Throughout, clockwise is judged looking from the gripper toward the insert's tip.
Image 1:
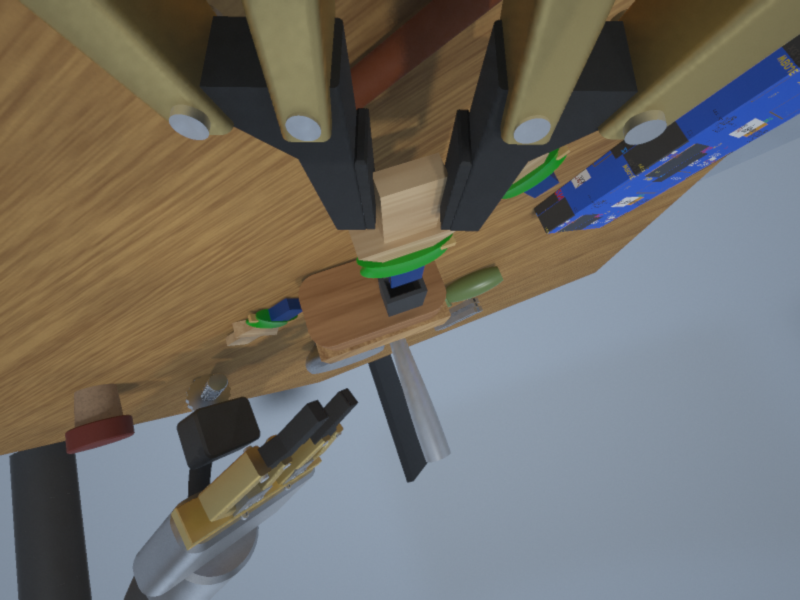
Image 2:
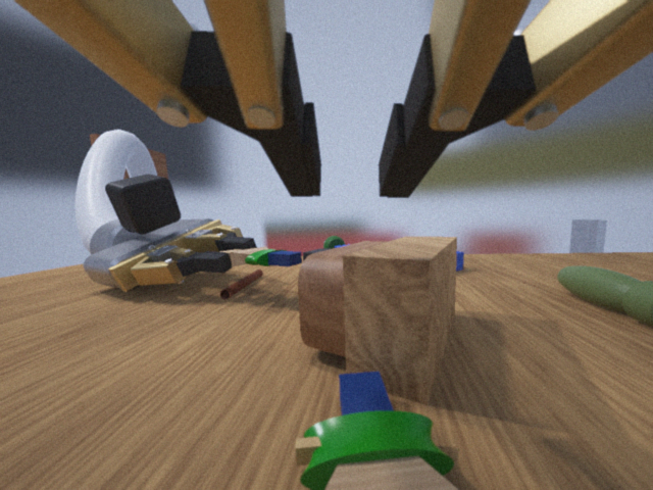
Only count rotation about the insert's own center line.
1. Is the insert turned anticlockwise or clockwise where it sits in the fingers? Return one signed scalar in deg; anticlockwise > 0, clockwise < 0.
20
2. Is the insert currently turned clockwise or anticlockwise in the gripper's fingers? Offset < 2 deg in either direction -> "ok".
anticlockwise
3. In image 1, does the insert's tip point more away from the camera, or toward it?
away
